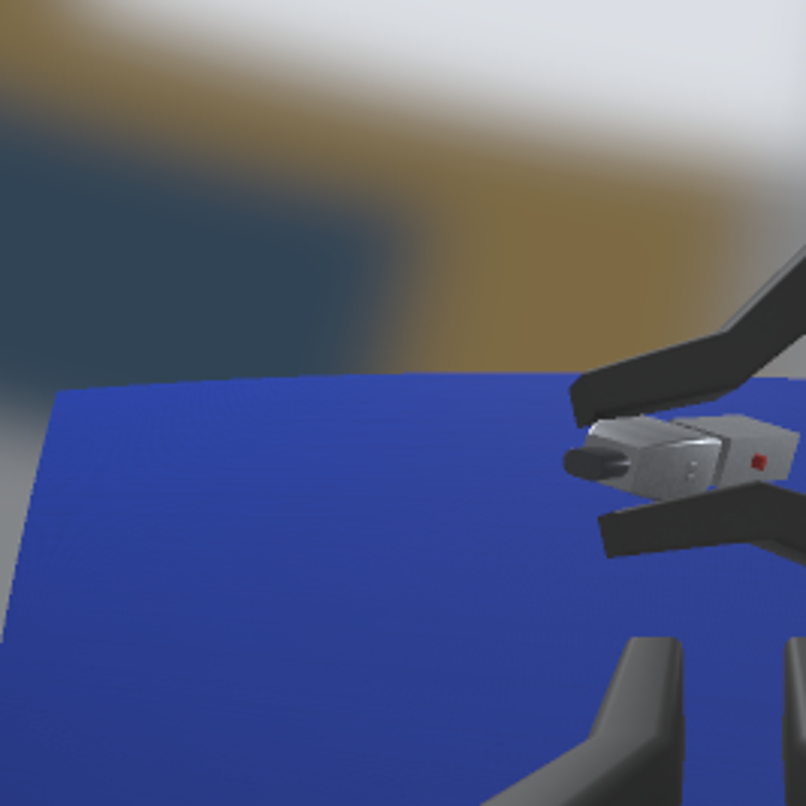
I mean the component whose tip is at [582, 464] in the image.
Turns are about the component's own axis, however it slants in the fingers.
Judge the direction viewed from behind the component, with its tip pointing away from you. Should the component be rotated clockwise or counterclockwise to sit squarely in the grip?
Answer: clockwise
